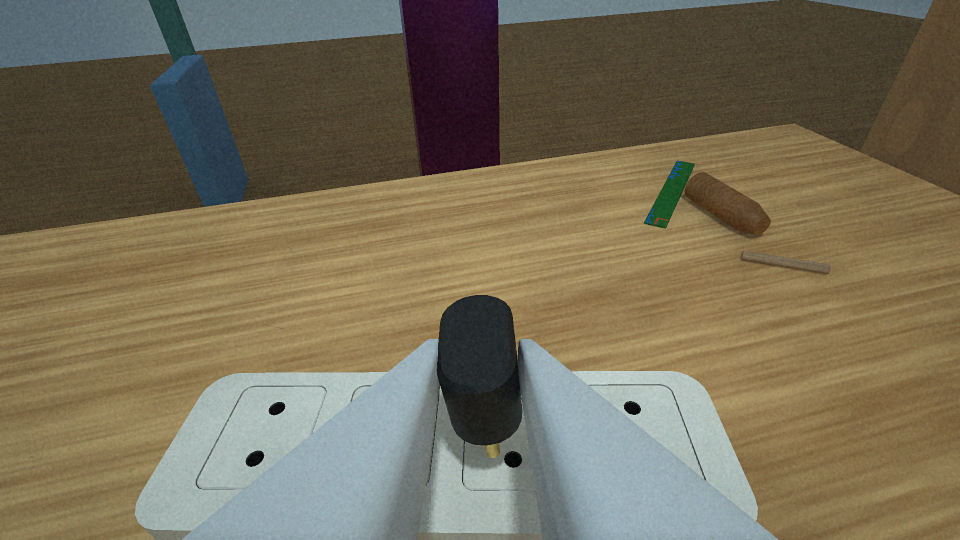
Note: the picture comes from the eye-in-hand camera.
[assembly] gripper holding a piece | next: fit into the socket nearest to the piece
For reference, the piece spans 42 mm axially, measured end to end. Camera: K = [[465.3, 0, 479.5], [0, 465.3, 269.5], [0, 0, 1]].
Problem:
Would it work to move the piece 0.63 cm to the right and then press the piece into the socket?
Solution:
No. Tilt the piece's tail end 5° to the right, pivoting on its tip. Then make that move, and guide it straight in.
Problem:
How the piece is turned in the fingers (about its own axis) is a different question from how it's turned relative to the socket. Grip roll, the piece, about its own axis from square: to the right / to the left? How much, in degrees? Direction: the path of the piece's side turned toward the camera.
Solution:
0°
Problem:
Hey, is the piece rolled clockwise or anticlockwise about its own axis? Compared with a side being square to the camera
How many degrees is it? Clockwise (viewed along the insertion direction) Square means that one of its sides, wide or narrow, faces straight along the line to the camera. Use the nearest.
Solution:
Clockwise, 8°
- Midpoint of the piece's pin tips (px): [492, 425]
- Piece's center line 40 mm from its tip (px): [476, 341]
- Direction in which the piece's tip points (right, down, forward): [0.13, 0.77, 0.62]
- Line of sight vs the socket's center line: 34°
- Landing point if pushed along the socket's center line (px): [492, 431]
